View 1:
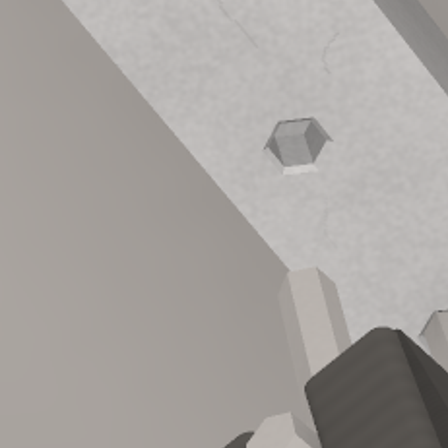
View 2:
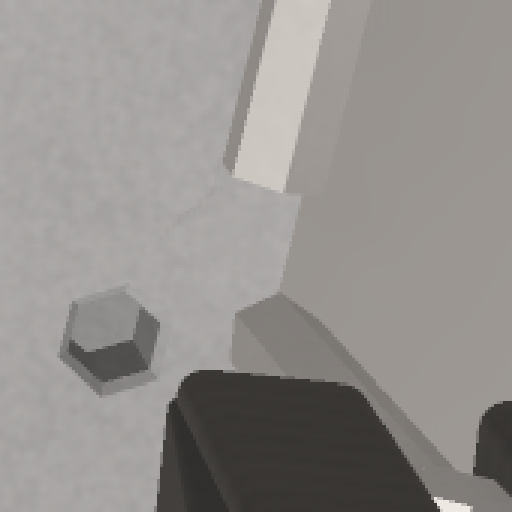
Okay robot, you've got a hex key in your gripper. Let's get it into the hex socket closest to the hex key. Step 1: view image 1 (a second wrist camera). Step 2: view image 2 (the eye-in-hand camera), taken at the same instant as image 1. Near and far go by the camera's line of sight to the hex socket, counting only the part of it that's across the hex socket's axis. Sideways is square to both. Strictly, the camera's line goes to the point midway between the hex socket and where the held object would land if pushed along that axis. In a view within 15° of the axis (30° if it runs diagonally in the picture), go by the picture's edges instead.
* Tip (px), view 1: [305, 287]
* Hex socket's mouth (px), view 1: [298, 146]
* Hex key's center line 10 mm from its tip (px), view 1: [323, 356]
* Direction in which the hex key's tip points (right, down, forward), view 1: [0.04, -0.45, 0.89]
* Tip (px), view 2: [273, 339]
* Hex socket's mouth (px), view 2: [115, 340]
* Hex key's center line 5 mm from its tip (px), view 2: [297, 368]
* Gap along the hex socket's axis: 12.5 mm
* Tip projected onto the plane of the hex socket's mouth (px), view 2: [226, 271]
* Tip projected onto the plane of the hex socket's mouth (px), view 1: [283, 213]

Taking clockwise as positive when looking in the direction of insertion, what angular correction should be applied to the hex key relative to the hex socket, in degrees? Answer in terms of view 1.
7°

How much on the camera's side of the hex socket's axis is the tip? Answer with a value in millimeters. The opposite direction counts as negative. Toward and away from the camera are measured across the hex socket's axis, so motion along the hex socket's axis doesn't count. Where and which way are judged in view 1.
-6.5

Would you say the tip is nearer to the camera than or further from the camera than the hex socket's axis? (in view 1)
Further

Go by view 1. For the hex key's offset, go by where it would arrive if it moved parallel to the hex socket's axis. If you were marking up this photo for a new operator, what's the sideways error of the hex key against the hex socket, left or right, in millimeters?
Left, 3.1 mm

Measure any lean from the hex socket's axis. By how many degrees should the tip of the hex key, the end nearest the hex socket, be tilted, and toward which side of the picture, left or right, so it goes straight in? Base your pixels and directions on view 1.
2° to the left

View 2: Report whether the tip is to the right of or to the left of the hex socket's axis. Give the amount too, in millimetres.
7.2 mm right

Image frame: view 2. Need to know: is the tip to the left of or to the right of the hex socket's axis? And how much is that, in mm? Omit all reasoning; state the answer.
7.2 mm right
